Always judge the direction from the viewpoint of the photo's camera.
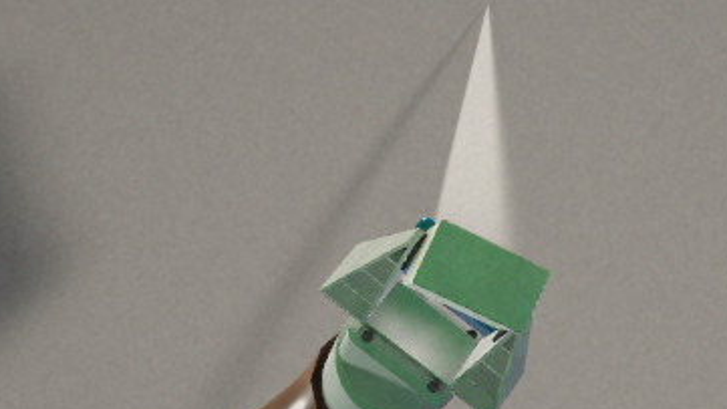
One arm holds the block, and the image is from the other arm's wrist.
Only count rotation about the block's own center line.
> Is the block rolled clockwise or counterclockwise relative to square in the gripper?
Counterclockwise
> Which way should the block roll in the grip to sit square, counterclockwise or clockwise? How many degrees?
13° clockwise
